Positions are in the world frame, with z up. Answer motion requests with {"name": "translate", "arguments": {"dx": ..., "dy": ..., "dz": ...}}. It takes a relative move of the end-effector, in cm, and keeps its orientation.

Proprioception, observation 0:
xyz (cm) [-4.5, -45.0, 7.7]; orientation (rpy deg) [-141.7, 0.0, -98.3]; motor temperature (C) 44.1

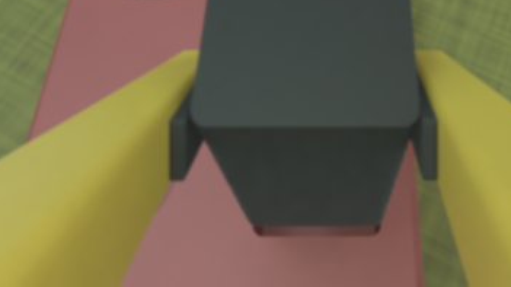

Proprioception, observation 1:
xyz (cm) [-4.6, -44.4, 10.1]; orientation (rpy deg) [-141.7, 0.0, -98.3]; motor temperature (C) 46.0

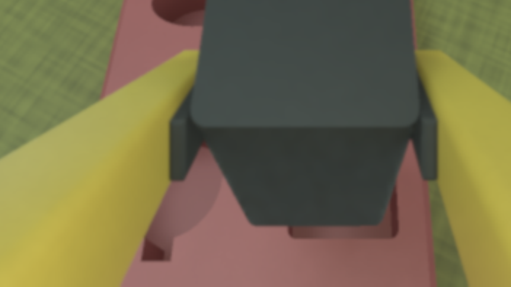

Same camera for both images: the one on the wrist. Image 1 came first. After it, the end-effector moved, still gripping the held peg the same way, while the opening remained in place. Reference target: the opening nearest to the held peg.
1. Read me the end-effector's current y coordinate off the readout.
-44.4

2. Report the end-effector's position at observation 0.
[-4.5, -45.0, 7.7]

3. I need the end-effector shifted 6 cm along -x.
{"name": "translate", "arguments": {"dx": -6.0, "dy": 0.0, "dz": 0.0}}
